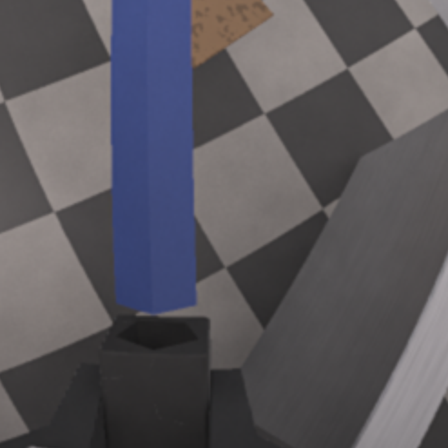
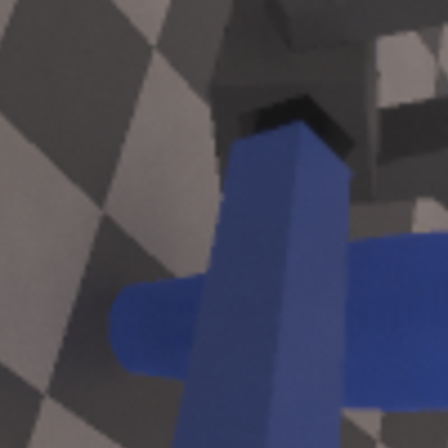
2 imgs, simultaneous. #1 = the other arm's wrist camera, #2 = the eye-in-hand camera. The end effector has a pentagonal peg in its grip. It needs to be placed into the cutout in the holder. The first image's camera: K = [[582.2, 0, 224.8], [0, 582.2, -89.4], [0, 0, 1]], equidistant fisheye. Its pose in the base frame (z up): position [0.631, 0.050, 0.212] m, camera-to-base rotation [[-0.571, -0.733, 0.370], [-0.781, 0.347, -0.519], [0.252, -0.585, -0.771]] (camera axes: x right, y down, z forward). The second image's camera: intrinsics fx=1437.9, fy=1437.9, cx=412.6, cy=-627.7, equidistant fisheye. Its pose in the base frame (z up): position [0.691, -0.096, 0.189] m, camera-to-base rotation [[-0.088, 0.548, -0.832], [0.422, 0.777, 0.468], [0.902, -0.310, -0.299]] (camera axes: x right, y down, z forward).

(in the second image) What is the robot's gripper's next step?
It's lined up and straight, so push it straight in.
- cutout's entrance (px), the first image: [158, 333]
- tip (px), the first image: [157, 300]
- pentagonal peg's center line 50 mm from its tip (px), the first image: [152, 26]
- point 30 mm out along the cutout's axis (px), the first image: [153, 176]
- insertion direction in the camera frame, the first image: [0.02, 0.95, -0.31]
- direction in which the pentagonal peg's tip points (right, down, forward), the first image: [0.02, 0.95, -0.30]
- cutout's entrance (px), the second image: [292, 145]
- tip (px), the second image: [287, 172]
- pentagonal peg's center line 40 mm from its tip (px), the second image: [262, 382]
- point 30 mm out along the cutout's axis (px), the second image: [272, 284]
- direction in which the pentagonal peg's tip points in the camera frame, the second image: [-0.02, 0.02, 1.00]
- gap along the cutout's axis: 6.7 mm
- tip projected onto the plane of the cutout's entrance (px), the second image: [291, 144]
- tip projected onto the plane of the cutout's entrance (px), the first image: [158, 333]
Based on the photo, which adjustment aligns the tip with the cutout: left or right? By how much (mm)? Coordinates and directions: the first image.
left, 0.1 mm
